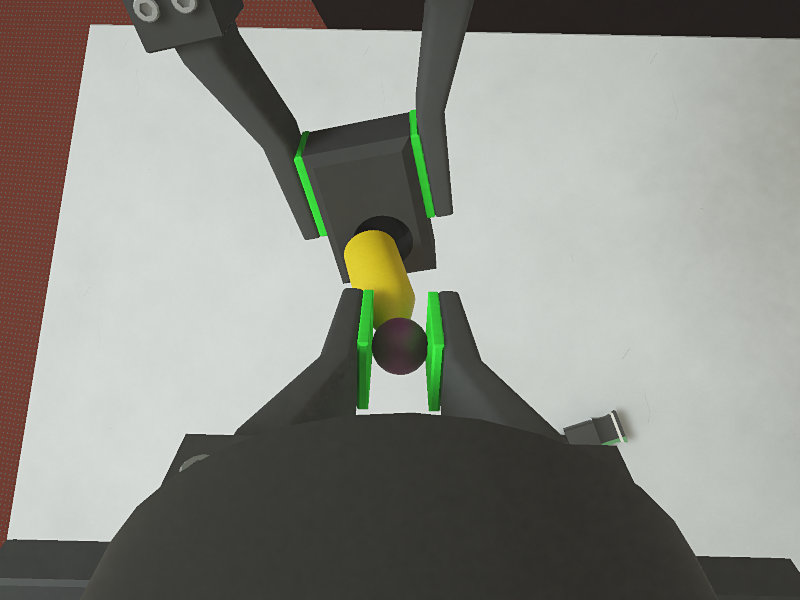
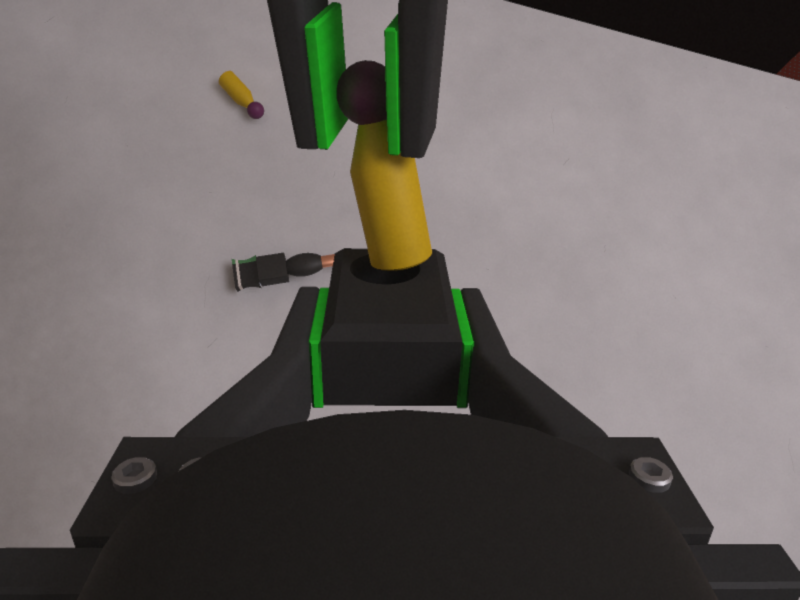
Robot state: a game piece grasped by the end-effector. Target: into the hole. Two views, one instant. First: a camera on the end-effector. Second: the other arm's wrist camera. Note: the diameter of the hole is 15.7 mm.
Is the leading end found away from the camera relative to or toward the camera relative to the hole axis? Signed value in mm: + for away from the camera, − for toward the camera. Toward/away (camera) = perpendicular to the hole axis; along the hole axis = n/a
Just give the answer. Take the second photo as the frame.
1.3
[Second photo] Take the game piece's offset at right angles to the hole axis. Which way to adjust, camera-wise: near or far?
Near.
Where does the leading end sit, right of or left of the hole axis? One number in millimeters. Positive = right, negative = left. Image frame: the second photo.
3.6
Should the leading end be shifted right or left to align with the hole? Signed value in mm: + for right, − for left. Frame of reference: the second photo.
-3.6
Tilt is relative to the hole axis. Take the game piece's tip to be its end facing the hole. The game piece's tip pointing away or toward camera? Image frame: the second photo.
toward
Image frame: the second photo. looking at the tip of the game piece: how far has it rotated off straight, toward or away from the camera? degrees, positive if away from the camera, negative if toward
-5°
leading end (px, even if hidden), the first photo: [370, 251]
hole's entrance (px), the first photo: [383, 242]
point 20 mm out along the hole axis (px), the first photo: [380, 287]
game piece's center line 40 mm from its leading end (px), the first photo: [404, 360]
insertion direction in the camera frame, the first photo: [0.01, -0.61, 0.79]
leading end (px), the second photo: [401, 259]
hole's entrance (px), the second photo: [385, 267]
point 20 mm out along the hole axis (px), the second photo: [386, 180]
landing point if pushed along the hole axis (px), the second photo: [401, 265]
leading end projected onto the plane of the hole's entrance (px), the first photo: [370, 248]
